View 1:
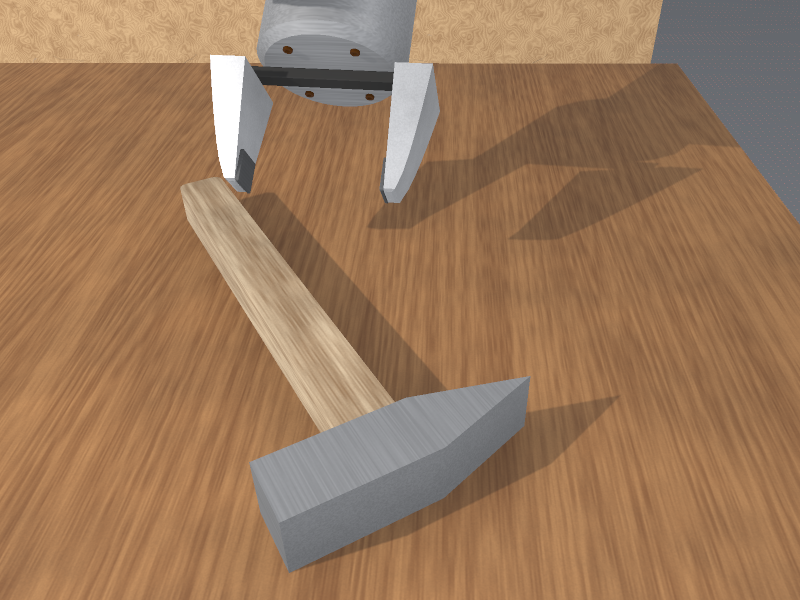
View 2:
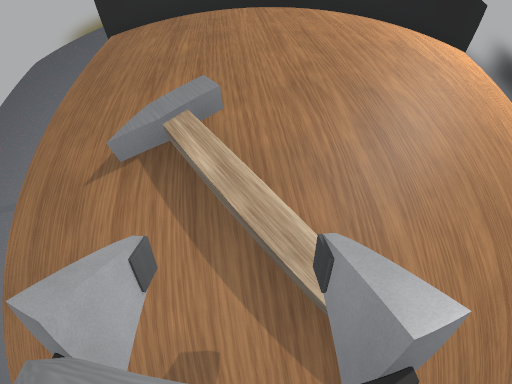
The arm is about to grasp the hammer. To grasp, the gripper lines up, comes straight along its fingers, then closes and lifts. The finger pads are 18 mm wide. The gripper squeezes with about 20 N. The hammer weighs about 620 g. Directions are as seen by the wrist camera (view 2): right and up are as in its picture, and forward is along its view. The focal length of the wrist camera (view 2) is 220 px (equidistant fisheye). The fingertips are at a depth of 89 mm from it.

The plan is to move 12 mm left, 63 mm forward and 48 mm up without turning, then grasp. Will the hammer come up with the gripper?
No

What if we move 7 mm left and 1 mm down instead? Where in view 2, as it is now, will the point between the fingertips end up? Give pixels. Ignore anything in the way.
(214, 256)

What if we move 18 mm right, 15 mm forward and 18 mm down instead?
(271, 281)
